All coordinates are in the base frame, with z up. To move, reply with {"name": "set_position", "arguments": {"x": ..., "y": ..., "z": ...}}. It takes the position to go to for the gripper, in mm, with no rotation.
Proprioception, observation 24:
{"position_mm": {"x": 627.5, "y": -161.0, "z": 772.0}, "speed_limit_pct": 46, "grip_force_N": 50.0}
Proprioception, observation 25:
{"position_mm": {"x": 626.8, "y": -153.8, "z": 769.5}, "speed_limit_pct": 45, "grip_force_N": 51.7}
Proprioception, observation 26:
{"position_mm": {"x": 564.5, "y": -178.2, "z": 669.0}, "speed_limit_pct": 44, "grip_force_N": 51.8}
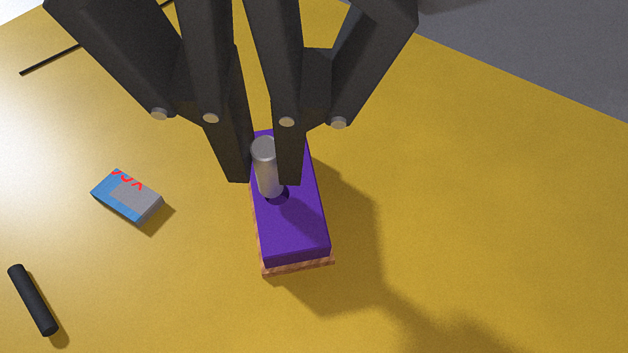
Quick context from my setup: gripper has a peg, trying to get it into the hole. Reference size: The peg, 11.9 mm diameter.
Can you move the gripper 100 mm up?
{"name": "set_position", "arguments": {"x": 564.5, "y": -178.2, "z": 769.0}}

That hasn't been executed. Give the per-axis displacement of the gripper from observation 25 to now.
{"x": -62.3, "y": -24.4, "z": -100.5}

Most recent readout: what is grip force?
51.8 N
